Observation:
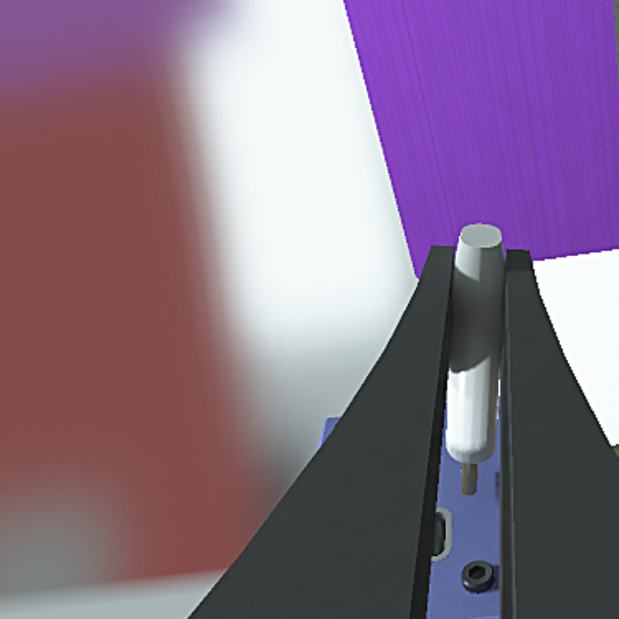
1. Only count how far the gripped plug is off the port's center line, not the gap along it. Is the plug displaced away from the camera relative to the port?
Yes
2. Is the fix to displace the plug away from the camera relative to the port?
No
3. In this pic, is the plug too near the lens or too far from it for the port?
Too far
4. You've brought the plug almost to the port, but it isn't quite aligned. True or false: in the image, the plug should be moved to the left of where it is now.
True
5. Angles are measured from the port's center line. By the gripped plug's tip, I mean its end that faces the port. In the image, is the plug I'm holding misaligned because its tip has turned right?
No
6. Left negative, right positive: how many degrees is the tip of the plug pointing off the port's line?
-12°
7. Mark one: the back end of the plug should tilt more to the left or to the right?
left
